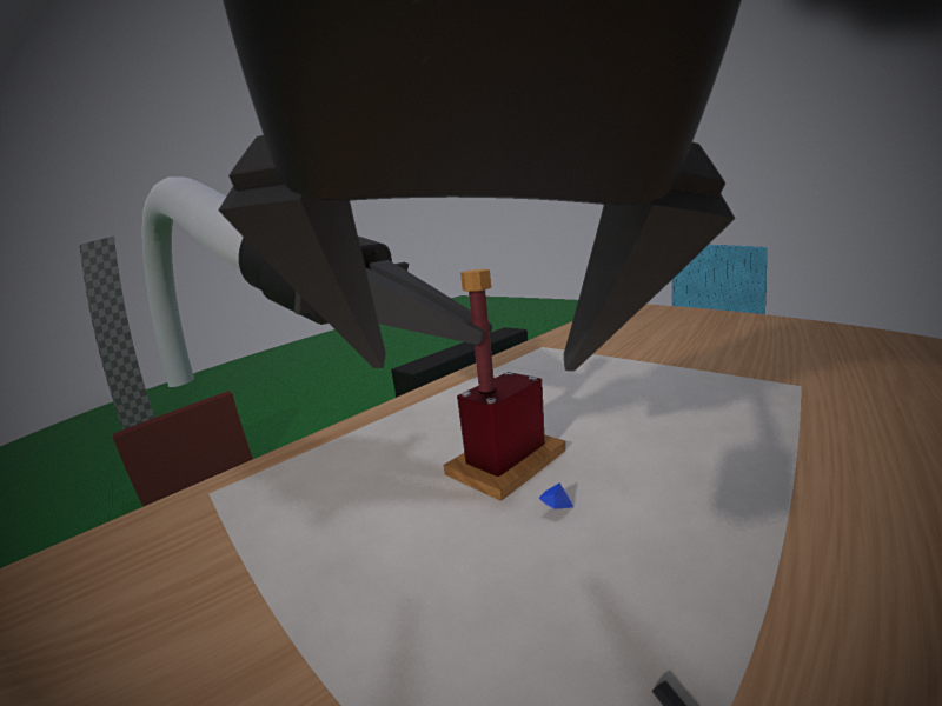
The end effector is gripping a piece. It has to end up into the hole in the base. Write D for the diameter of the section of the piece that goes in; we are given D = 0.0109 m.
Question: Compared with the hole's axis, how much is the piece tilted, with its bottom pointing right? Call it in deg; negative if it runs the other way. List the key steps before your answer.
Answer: Bottom at (487, 391)
50 mm back along its center line: (479, 319)
If it were straight, that would be at (479, 319)
The difference has a component of 0.0 px left
At about 1.54 px/mm, that's 0.0 / 1.54 = 0.0 mm
Its rear end leans asin(0.0 / 50) = 0° that way
Answer: 0
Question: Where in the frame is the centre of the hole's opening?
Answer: (487, 390)
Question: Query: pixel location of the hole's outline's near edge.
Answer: (488, 393)
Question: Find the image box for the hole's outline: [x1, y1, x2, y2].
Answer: [479, 387, 495, 393]
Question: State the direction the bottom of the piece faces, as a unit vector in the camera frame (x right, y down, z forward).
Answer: [0.10, 0.95, 0.29]
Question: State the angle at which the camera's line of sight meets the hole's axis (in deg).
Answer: 69°
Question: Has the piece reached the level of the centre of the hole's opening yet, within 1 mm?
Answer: Yes
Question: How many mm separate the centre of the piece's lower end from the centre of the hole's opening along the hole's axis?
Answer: 0.1 mm
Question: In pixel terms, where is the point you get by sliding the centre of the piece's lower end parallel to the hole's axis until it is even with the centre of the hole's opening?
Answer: (487, 391)
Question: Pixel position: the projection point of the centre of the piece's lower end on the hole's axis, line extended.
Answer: (487, 390)
